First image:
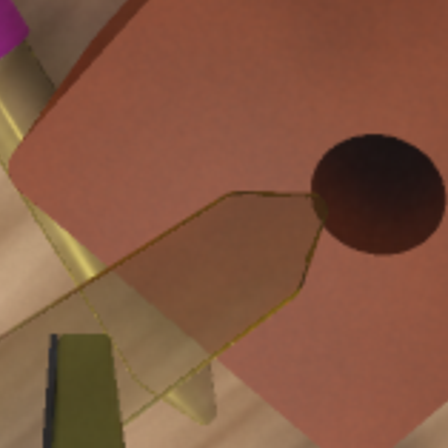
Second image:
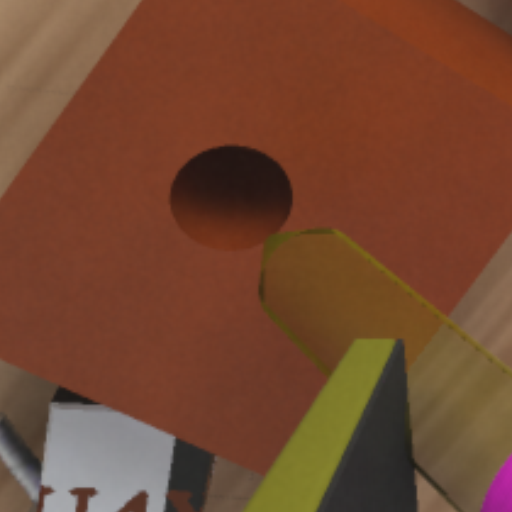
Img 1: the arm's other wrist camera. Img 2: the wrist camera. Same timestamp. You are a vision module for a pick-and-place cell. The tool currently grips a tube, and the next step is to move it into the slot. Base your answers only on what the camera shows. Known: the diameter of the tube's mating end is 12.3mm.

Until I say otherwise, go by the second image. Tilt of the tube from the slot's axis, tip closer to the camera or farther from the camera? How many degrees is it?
10.7° farther
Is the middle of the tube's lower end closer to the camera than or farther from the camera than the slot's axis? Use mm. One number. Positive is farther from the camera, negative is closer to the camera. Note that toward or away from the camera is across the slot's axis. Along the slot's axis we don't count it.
0.5
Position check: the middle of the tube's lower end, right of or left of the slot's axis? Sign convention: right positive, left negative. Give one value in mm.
6.6
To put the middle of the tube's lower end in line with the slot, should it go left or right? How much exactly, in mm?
6.6 mm left
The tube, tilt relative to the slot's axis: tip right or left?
Left
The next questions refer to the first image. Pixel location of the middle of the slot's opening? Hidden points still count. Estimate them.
(377, 195)
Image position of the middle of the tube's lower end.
(315, 206)
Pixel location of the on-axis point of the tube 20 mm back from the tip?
(200, 286)
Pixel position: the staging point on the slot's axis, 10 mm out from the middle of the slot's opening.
(371, 239)
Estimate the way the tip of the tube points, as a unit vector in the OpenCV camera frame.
[0.66, -0.23, 0.72]
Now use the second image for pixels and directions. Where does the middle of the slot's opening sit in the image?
(232, 198)
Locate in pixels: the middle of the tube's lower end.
(275, 245)
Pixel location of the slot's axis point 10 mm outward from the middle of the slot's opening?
(220, 234)
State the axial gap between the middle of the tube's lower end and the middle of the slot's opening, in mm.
9.3
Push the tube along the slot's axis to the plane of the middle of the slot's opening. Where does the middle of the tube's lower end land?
(283, 212)
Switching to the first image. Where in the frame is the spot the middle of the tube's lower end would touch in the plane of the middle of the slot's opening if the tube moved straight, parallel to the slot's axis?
(324, 167)
